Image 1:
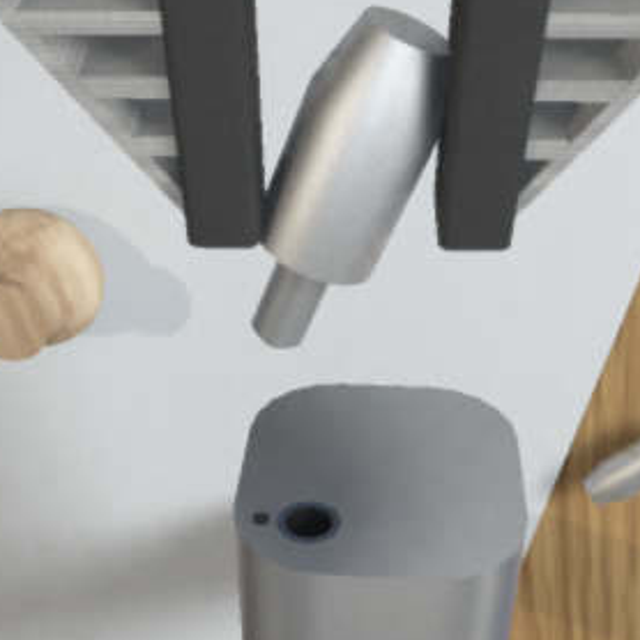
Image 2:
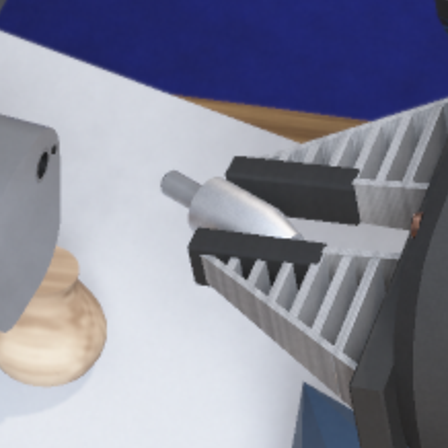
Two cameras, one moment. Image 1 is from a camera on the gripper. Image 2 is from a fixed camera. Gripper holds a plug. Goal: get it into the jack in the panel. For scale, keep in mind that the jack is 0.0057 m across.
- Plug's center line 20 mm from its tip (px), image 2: (242,224)
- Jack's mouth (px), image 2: (42,165)
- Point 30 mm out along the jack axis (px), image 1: (307,295)
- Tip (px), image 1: (274,336)
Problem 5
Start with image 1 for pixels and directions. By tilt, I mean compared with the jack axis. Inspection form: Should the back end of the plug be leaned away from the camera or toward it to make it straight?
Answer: The back end should be leaned 4° away from the camera.
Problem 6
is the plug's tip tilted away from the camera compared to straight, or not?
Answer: yes
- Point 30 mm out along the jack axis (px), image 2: (179,201)
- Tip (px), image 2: (167,180)
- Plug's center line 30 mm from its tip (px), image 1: (398,55)
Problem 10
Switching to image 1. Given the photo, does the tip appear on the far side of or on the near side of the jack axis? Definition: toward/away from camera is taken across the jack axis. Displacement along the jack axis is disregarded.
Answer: Near side
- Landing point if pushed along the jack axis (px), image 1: (280,531)
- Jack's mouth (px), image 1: (308,522)
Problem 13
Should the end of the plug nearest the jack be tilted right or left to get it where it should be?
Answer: right
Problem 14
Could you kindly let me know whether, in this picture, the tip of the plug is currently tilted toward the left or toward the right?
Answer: The tip is tilted toward the left.
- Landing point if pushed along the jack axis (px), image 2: (48,149)
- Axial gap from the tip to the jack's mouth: 26 mm
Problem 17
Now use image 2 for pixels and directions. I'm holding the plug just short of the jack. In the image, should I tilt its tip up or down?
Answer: Down
